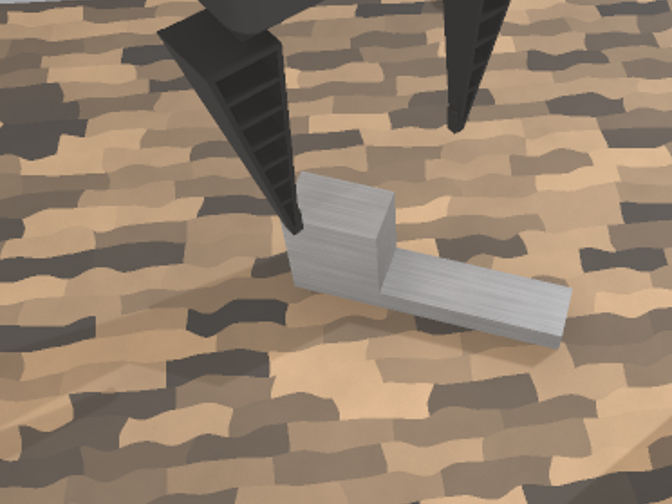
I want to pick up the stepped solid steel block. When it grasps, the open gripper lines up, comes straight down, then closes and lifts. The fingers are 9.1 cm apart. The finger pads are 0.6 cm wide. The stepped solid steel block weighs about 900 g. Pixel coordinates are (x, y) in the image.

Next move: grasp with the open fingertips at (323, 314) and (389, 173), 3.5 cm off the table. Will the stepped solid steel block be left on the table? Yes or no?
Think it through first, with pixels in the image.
Way in: clear.
The fingers overlap it by 2.2 cm from their tips.
Width at the pads: 2.9 cm
Once gripped, the pads press on it head-on.
Weight: about 900 g
Center of mass: (384, 259), 1.3 cm horizontally from the middle of where it's gripped
The pads can hold that.
Answer: No
